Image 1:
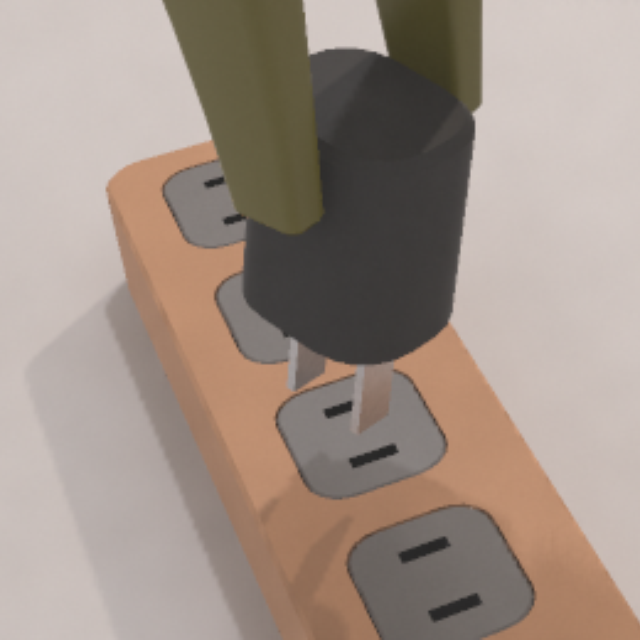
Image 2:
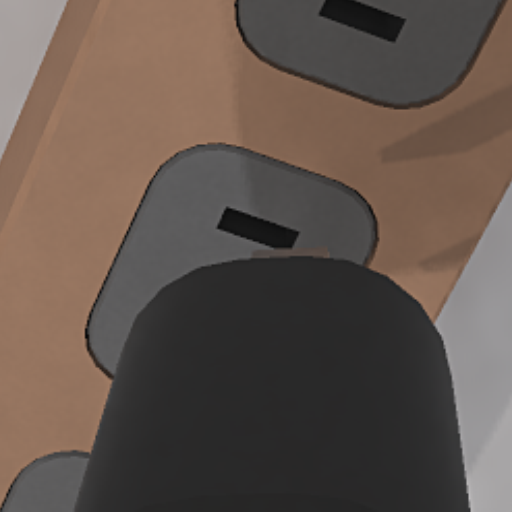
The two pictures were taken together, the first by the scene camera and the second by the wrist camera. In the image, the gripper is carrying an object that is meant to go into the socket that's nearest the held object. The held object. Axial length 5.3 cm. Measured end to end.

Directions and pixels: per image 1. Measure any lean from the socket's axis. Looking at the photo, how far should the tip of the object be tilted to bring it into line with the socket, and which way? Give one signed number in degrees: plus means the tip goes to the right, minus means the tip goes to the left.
11.5°
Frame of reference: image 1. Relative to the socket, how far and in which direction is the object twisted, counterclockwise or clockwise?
It's twisted 28.1° counterclockwise.
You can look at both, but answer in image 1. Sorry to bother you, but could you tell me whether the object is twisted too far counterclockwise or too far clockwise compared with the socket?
Counterclockwise
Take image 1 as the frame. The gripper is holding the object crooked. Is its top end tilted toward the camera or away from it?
toward
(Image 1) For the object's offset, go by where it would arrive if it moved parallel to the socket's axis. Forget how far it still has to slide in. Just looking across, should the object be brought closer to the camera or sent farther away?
farther away
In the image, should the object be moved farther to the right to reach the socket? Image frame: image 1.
Yes
